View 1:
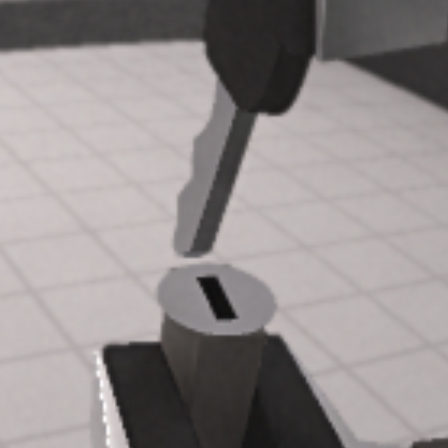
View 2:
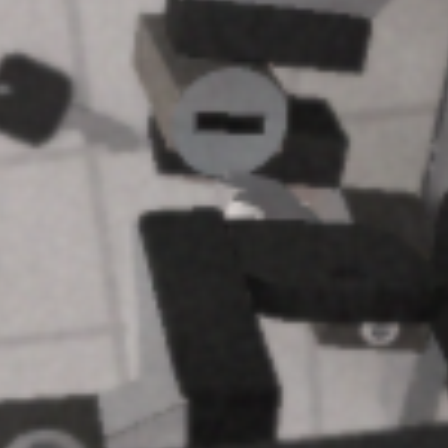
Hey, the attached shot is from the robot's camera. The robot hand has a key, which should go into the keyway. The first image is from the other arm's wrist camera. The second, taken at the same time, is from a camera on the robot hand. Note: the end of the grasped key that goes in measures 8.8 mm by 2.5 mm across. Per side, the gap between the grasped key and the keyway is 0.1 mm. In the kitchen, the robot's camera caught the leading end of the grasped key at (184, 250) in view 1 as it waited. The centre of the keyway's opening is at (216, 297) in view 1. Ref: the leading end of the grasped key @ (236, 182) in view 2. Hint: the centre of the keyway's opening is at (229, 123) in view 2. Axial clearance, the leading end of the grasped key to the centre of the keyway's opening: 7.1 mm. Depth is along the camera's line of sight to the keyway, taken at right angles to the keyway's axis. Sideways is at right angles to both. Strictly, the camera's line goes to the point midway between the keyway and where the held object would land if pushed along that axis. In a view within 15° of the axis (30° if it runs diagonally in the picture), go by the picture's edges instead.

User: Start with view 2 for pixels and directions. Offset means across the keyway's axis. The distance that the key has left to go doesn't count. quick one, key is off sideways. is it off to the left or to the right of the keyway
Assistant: to the left
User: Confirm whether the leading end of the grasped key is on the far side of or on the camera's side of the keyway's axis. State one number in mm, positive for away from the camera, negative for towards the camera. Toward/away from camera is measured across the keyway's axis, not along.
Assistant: 4.1
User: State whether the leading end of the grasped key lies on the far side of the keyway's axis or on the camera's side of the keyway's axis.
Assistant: Far side
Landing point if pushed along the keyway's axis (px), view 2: (224, 159)
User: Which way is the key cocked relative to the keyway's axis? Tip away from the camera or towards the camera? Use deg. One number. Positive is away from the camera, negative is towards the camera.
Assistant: 6.9
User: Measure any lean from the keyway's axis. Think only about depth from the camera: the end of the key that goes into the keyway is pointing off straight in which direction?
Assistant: Away from the camera
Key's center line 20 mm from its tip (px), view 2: (285, 231)
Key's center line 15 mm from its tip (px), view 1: (221, 137)
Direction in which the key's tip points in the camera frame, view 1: [-0.18, 0.79, 0.59]
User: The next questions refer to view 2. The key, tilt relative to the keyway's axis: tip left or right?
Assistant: Left
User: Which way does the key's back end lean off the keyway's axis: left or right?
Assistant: Right
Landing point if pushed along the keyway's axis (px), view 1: (177, 300)
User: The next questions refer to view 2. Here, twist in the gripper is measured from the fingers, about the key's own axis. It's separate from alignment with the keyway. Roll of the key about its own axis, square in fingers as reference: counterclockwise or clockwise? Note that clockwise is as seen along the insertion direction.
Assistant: Clockwise
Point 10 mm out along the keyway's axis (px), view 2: (247, 155)
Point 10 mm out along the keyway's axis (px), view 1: (227, 227)
